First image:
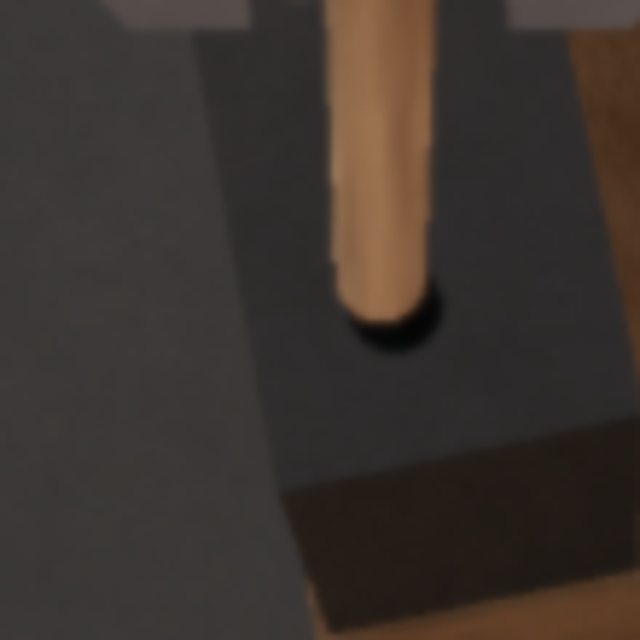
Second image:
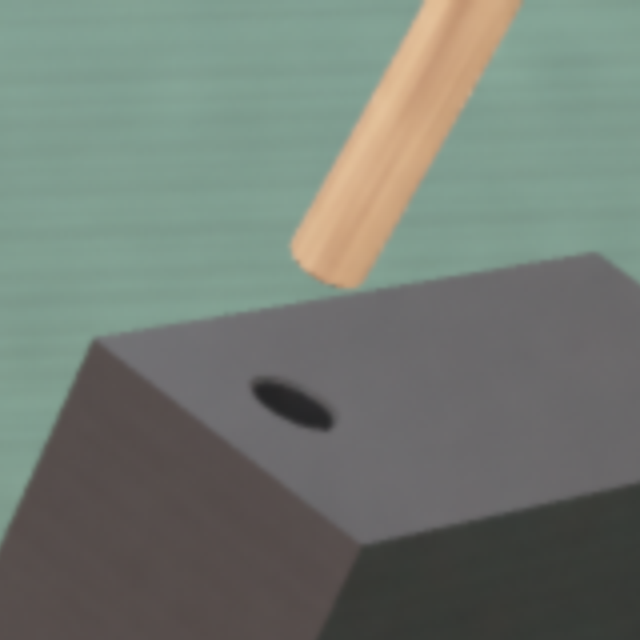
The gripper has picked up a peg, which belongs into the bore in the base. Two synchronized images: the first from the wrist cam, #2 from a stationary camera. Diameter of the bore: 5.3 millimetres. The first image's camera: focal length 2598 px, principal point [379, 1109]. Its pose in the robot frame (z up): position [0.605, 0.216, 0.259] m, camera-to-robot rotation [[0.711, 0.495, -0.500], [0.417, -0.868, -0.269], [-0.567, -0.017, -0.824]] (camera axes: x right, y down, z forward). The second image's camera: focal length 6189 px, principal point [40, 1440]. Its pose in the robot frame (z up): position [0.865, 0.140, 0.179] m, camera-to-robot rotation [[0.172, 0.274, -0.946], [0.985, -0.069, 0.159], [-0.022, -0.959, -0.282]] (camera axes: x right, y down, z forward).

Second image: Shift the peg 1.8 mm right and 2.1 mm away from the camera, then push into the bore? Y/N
No. Tilt the peg's back end 4° left and 4° away from the camera, pivoting on its leading end. Then make that move, and guide it straight in.
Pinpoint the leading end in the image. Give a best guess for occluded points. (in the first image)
[380, 281]
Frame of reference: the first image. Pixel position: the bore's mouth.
[397, 307]
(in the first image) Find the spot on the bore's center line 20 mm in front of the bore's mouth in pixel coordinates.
[362, 134]
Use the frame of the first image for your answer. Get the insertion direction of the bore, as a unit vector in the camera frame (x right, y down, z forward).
[0.09, 0.13, 0.99]
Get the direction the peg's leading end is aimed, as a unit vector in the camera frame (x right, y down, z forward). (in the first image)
[0.00, 0.12, 0.99]
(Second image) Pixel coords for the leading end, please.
[325, 266]
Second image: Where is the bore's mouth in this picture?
[295, 403]
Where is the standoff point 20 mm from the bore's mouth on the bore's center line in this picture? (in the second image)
[435, 106]
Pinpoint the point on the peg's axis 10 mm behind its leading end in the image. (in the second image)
[405, 124]
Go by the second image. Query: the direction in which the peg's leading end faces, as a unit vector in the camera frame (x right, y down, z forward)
[-0.43, 0.69, 0.58]
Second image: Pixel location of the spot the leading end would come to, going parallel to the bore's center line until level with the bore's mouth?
[261, 402]
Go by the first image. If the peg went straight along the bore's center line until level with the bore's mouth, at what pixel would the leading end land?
[395, 352]
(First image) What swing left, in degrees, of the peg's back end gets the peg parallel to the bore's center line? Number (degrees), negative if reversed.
+5
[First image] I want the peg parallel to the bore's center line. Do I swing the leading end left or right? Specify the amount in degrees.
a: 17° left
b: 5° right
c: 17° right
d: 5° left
b
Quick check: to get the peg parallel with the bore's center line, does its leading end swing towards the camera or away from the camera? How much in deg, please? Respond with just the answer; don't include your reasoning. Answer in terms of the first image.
1° towards
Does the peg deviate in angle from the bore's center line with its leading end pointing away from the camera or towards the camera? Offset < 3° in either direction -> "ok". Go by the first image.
ok
